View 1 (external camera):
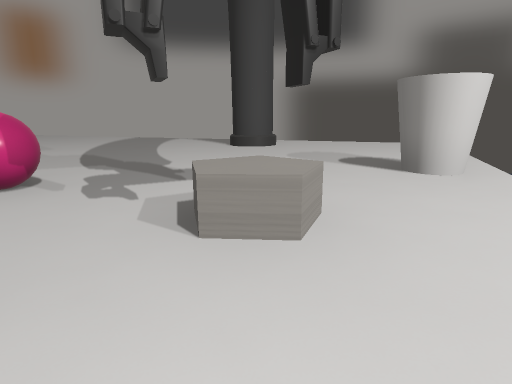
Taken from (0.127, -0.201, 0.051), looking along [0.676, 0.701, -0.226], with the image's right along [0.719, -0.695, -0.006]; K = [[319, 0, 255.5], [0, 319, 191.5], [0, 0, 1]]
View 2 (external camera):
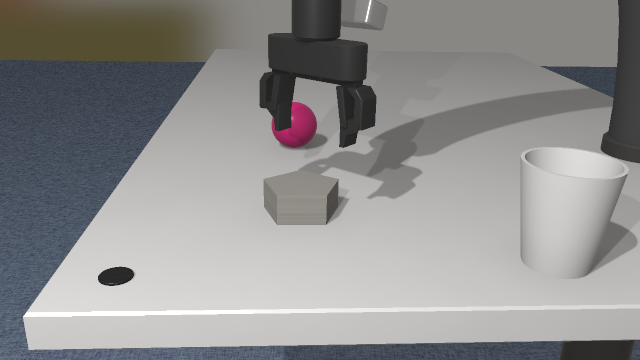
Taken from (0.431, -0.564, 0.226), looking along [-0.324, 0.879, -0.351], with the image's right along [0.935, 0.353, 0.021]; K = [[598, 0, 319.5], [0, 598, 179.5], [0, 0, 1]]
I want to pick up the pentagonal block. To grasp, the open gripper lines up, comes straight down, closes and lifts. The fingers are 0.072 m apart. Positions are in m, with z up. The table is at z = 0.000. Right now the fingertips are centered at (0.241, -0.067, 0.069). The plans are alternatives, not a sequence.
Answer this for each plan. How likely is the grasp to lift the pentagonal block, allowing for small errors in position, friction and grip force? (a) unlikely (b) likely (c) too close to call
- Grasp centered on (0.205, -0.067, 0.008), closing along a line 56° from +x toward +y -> c
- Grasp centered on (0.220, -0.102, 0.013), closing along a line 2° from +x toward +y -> a
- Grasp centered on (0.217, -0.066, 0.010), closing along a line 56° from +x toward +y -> b
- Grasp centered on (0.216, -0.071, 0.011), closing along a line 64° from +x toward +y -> b
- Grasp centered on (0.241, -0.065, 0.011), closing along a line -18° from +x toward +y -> b
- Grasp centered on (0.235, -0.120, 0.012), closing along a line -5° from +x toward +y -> a
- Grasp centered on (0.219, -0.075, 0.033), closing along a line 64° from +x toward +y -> a
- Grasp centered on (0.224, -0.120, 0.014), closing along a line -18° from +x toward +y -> a
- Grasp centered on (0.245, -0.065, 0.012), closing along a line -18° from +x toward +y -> b
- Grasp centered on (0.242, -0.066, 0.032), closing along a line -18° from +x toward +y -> a
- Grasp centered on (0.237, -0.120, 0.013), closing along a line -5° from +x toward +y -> a
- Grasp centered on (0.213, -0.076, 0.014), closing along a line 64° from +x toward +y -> b
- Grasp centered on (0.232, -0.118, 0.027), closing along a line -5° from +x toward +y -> a
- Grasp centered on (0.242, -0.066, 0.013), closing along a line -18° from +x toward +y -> b
